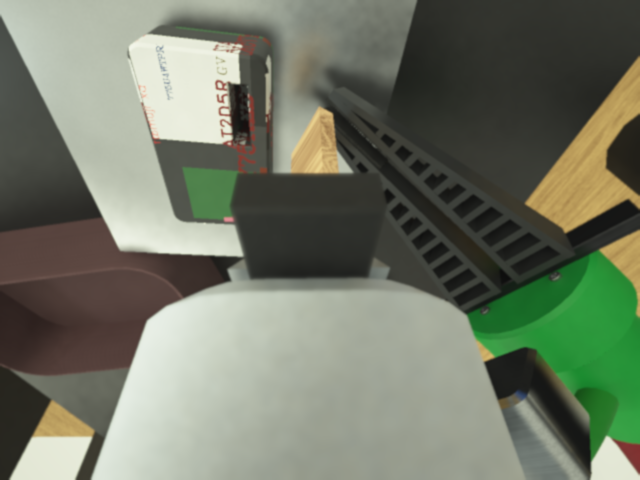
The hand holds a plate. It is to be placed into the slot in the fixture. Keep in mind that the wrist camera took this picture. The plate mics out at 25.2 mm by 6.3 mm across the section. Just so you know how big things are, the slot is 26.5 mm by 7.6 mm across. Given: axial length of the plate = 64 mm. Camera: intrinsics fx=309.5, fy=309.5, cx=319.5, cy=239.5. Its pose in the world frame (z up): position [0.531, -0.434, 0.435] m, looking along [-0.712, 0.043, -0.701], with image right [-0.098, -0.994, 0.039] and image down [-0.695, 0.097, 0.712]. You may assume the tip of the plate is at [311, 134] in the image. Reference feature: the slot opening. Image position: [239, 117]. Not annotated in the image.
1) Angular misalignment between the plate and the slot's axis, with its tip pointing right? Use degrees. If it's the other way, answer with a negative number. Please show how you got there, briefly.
Tip at [311, 134]
20 mm back along its center line: [311, 162]
If it were straight, that would be at [312, 159]
The difference has a component of 0.4 px right
At about 2.57 px/mm, that's 0.4 / 2.57 = 0.2 mm
Its back end leans asin(0.2 / 20) = 1° that way, so its tip points left
Answer: -1
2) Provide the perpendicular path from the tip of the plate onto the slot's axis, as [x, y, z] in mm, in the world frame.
[9.0, 29.2, 0.0]
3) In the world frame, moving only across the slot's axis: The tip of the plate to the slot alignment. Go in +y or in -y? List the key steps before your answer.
Move right ≈ -30.5 mm, along [-0.32, -0.95, 0.00]
Move away from the camera ≈ 0.8 mm, along [-0.95, 0.32, 0.00]
y: -30.5 × -0.95 + 0.8 × 0.32 = 29.2 mm
Answer: +y
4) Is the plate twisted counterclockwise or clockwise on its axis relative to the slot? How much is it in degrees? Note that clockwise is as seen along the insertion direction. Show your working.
Across its tip, its midline runs from [304, 131] to [317, 137]
Matched to the slot, that would run from [303, 133] to [318, 135]
So it's rolled about 23° clockwise
Answer: clockwise, 23 degrees
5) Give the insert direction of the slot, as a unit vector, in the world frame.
[0.00, 0.00, -1.00]
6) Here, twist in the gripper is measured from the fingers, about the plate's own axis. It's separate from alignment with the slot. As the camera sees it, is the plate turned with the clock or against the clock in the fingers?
with
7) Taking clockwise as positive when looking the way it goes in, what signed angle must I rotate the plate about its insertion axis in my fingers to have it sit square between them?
-28°
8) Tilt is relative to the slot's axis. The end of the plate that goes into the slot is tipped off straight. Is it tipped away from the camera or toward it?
toward
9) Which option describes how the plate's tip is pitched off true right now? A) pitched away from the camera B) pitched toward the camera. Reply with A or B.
B
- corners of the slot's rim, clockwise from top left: [227, 83], [247, 85], [250, 146], [233, 145]
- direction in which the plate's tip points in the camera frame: [-0.03, -0.77, 0.64]
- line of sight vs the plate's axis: 31 degrees
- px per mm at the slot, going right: 2.5
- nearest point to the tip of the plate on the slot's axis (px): [238, 122]
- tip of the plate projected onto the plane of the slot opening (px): [310, 130]
